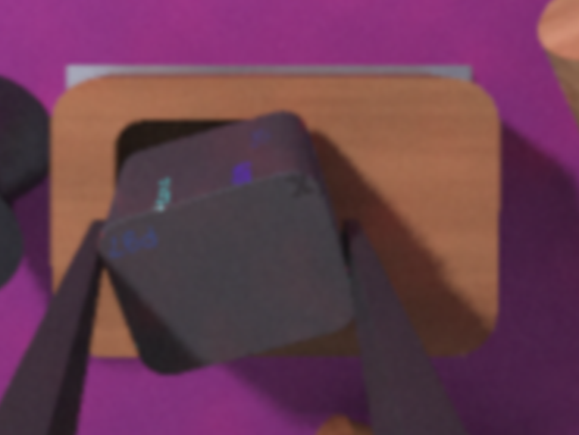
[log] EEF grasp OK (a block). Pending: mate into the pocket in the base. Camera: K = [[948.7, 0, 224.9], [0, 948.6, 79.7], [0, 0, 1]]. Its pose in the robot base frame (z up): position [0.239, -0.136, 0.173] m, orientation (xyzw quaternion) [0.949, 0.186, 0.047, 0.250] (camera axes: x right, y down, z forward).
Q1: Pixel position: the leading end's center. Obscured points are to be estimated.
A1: [229, 199]

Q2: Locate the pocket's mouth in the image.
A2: [212, 197]

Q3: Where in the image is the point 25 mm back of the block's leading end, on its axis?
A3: [228, 263]

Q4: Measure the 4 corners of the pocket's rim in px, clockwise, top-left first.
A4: [113, 119], [311, 119], [311, 275], [114, 275]

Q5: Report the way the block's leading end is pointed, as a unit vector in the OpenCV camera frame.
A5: [0.01, -0.27, 0.96]

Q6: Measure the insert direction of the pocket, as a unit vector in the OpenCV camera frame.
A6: [0.00, -0.04, 1.00]

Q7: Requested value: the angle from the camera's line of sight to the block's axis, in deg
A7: 23 degrees

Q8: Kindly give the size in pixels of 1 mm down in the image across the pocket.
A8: 5.5

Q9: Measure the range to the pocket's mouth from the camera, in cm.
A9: 17.3 cm

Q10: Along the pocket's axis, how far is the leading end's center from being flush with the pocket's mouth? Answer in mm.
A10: Can't tell exactly when looking along the axis: about 0 to 8 mm. A look from the side would help.

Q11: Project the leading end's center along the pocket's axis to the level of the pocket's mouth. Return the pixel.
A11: [229, 196]

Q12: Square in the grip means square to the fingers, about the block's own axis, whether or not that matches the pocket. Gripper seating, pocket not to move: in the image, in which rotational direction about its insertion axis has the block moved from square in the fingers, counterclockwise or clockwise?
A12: Counterclockwise

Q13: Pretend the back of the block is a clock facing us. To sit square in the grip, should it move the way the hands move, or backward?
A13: It should move the way the hands move, 18°.

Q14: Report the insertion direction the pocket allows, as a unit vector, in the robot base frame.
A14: [0.17, -0.42, -0.89]

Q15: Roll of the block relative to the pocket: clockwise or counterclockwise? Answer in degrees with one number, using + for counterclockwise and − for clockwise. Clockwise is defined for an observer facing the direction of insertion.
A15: 18

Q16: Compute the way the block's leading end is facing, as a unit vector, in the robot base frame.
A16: [0.10, -0.22, -0.97]

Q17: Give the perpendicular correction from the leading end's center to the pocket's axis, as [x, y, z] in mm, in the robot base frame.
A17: [-2.8, -1.4, 0.1]

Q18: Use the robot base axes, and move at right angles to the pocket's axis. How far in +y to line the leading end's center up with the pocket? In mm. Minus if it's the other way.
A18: -1.4

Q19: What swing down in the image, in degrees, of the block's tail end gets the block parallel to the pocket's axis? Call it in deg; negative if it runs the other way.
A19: -13

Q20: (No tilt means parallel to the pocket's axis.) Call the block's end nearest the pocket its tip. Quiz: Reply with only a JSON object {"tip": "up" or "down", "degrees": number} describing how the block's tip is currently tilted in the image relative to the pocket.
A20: {"tip": "up", "degrees": 13}

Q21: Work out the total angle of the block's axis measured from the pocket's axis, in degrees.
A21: 13 degrees
